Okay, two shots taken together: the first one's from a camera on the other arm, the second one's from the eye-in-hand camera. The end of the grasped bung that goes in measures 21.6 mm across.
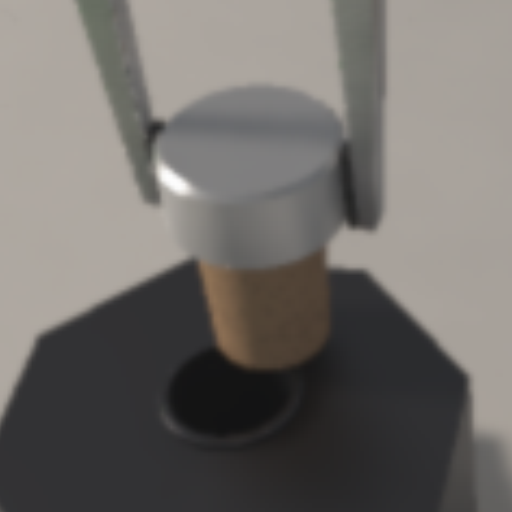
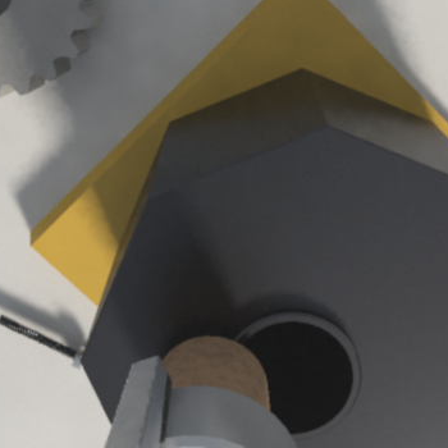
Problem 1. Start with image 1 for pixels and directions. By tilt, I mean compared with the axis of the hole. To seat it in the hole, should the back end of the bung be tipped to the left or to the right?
left

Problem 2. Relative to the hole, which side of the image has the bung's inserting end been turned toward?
Left

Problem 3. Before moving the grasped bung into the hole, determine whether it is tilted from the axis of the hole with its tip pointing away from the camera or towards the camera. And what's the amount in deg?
Towards, 0.8°

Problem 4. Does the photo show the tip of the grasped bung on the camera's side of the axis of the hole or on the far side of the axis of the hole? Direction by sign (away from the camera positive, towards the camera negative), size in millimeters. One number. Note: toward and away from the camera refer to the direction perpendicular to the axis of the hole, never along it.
+10.8

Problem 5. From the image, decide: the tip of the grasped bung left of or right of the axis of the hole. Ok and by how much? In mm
Right, 9.4 mm

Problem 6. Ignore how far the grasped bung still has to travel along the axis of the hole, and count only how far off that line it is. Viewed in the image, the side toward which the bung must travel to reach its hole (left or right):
Left
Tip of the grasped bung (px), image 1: (273, 328)
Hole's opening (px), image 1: (230, 388)
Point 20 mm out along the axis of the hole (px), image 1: (212, 306)
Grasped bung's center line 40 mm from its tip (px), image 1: (249, 149)
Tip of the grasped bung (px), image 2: (210, 388)
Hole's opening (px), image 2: (291, 378)
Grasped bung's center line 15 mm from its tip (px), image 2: (205, 433)
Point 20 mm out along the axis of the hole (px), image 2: (299, 440)
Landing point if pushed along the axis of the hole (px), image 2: (210, 384)
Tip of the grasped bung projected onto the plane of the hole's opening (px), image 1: (274, 334)

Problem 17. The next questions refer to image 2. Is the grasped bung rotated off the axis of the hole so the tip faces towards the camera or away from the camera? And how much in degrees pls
Away, 0.8°

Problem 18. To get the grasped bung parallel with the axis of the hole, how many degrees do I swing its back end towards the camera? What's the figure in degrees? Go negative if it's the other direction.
-0.8

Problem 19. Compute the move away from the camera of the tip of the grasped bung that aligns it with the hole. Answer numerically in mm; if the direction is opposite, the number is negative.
-0.5
